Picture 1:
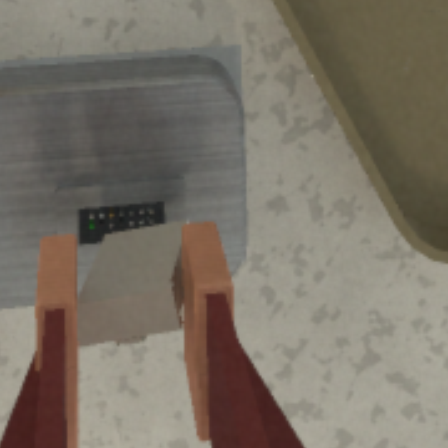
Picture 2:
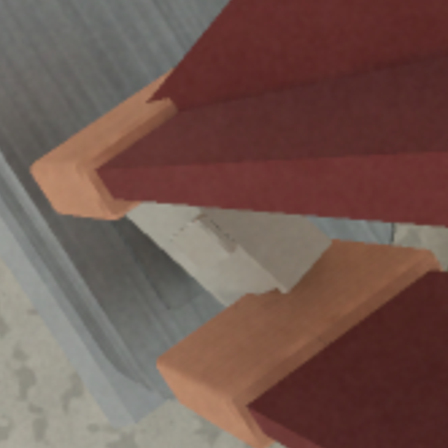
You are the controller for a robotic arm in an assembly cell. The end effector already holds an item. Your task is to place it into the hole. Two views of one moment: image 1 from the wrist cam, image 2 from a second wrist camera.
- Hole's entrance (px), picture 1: (121, 223)
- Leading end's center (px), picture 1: (150, 242)
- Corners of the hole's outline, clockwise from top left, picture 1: (77, 209), (164, 201), (165, 236), (78, 244)
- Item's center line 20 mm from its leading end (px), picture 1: (130, 301)
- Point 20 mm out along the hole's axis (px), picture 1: (126, 277)
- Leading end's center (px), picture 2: (191, 242)
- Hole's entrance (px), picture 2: (168, 197)
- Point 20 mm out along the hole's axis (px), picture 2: (227, 199)
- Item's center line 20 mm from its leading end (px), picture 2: (230, 213)
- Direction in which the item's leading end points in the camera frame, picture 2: [-0.02, 0.20, 0.98]
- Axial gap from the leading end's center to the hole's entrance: 5 mm
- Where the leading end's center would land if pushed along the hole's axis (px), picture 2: (178, 239)
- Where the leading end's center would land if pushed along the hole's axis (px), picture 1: (148, 230)
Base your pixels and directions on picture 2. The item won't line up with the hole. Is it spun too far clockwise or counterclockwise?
It's spun 12° too far counterclockwise.
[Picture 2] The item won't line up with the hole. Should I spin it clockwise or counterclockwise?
Spin it 12° clockwise.
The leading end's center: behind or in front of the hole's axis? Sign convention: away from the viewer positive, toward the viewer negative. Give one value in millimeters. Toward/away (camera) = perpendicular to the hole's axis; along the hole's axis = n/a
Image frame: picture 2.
2
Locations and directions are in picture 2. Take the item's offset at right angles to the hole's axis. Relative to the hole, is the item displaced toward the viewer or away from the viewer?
Away from the viewer
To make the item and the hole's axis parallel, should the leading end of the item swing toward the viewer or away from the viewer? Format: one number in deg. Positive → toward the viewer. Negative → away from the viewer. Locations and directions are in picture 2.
9
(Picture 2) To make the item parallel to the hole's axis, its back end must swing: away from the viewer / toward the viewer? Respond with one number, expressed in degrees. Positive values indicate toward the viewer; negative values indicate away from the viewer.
-9
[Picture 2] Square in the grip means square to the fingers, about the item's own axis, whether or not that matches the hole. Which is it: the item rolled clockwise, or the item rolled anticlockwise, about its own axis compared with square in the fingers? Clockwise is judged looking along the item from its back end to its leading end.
Anticlockwise
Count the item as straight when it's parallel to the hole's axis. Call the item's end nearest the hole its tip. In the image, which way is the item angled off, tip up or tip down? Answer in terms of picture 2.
Tip down
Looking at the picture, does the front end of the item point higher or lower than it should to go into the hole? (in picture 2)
lower
